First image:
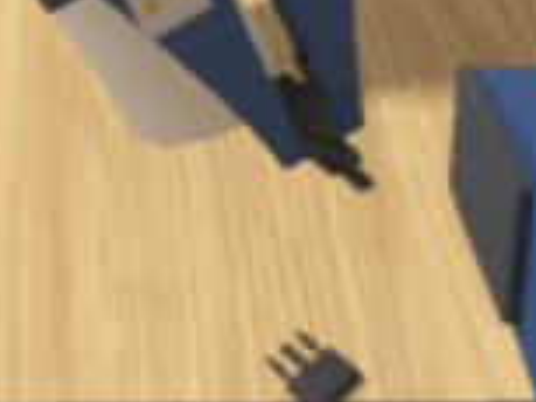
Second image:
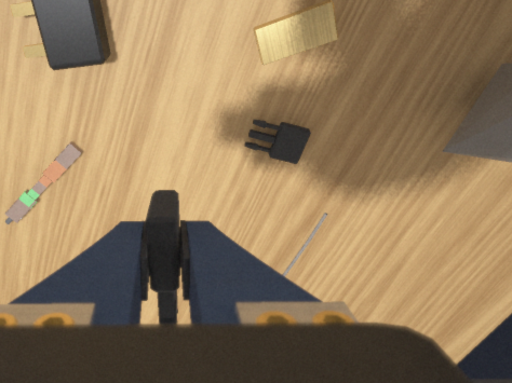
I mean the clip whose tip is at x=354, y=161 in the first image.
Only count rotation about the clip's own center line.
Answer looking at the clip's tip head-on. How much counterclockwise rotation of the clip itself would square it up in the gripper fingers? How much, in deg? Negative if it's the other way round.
-3
